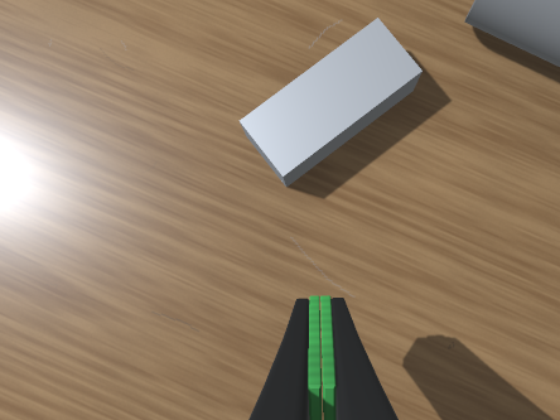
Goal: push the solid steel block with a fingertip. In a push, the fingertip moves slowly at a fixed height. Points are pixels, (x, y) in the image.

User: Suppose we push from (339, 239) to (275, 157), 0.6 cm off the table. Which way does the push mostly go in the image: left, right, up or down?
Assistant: up

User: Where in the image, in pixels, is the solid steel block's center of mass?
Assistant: (330, 105)

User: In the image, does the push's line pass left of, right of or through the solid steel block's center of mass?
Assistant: Left of it

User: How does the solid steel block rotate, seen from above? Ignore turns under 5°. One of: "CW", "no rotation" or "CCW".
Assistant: CW
